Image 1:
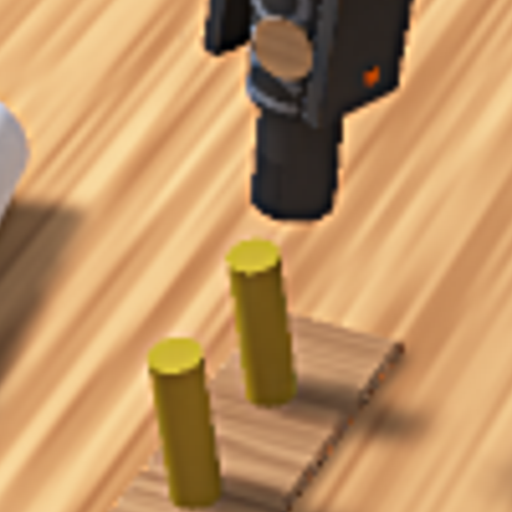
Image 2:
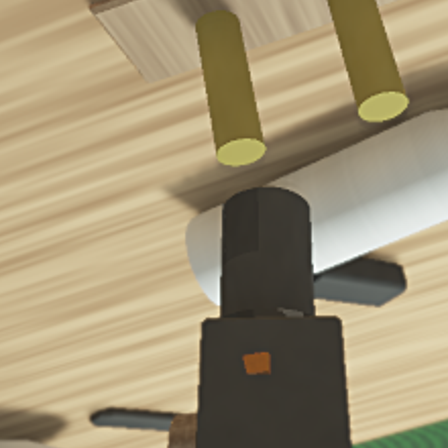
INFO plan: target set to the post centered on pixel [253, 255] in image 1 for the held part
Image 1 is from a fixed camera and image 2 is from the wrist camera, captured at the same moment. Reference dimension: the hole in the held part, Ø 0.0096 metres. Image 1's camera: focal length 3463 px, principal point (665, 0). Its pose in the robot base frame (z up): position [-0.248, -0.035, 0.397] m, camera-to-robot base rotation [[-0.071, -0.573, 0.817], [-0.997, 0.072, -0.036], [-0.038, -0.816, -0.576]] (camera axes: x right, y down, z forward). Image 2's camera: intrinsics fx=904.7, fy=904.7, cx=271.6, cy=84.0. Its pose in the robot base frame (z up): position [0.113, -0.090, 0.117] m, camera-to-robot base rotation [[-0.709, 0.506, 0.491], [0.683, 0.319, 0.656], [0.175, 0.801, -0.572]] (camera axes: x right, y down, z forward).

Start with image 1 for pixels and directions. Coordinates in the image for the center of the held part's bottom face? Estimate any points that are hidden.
(292, 200)
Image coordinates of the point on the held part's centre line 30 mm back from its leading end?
(307, 43)
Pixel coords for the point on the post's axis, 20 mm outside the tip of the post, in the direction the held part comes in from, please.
(239, 160)
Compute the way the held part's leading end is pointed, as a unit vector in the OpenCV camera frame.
[-0.13, 0.85, 0.52]
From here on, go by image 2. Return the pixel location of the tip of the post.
(241, 152)
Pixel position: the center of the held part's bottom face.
(266, 210)
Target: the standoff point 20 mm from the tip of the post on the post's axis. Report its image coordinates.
(259, 253)
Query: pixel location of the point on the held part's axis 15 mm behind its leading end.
(267, 298)
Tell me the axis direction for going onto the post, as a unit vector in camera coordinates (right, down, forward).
[-0.18, -0.80, 0.57]
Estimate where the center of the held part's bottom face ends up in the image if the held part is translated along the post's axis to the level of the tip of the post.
(246, 109)
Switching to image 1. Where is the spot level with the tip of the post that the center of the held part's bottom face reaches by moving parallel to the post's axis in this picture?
(304, 291)
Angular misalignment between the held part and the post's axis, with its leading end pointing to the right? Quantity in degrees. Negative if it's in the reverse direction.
-10
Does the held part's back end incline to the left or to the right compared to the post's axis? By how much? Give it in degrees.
right, 10 deg
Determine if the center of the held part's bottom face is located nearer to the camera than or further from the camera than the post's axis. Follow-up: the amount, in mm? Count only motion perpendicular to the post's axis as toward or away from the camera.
nearer, 11 mm
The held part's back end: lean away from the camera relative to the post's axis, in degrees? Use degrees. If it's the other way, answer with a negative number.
2
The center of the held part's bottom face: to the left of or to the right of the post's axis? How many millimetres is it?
right, 8 mm
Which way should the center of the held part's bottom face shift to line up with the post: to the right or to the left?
left
